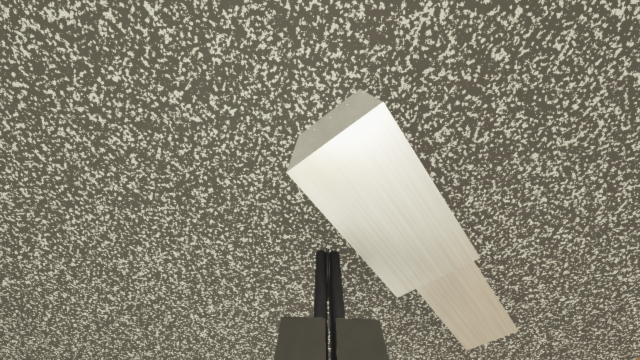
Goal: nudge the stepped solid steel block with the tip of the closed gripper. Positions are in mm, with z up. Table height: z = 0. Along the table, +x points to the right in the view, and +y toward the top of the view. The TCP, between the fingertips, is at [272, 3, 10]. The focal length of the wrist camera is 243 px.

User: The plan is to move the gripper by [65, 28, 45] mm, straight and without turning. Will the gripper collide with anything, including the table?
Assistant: Yes.

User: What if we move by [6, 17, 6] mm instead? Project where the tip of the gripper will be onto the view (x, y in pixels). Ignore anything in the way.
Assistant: [341, 241]
